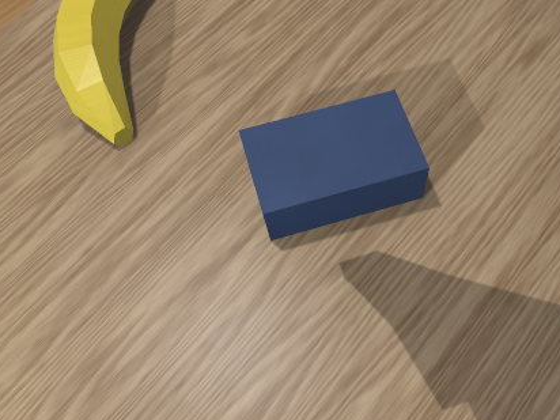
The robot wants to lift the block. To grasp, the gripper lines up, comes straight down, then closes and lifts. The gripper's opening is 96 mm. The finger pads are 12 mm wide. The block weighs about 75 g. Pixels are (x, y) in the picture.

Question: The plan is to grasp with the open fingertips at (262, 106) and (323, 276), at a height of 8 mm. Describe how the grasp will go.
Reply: It's held firmly, and lifts cleanly.
